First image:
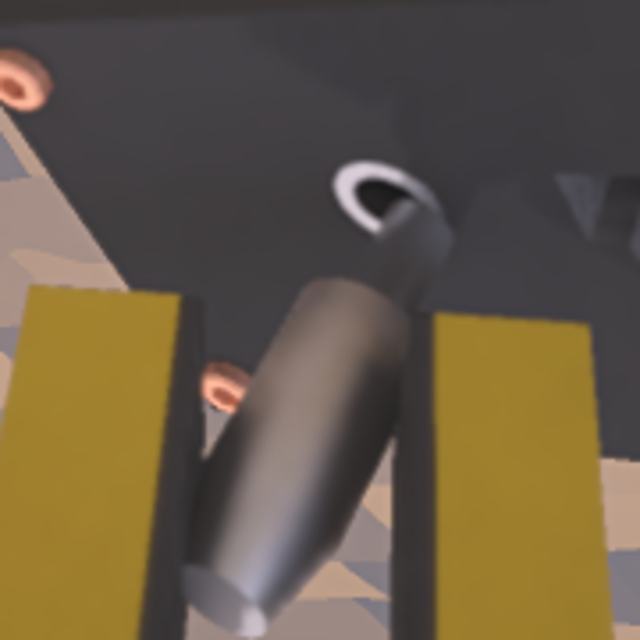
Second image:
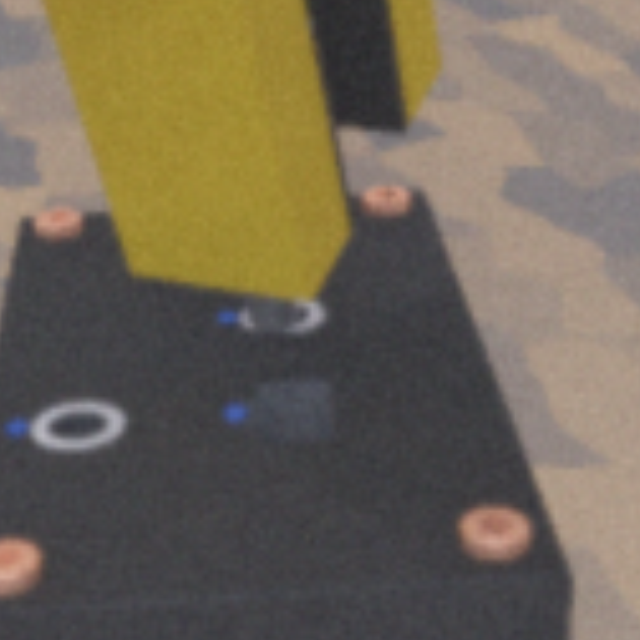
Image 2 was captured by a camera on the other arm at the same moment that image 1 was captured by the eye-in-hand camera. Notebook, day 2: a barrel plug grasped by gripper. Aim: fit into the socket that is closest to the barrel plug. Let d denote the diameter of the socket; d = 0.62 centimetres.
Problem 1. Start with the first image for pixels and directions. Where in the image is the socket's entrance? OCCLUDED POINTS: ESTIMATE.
[389, 202]
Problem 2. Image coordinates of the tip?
[424, 218]
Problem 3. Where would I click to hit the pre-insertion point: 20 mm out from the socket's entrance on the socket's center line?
[290, 428]
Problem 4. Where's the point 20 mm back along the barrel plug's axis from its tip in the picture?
[309, 432]
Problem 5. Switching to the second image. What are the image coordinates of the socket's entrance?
[281, 315]
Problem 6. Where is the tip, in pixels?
[271, 324]
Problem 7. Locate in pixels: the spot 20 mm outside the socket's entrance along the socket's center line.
[273, 143]
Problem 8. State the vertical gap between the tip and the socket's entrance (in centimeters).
0.0 cm
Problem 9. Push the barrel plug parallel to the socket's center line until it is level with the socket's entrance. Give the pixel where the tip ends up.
[271, 326]
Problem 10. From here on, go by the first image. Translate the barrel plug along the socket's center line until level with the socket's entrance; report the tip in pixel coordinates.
[425, 215]
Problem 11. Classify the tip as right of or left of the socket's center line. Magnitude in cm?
right, 0.3 cm
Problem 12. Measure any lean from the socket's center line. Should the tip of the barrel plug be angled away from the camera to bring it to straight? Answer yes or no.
no
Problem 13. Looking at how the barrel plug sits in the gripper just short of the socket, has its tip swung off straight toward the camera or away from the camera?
Its tip has swung 2° away from the camera.
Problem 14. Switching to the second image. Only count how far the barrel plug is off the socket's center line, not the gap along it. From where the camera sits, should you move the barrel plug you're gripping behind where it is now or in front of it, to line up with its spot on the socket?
Behind
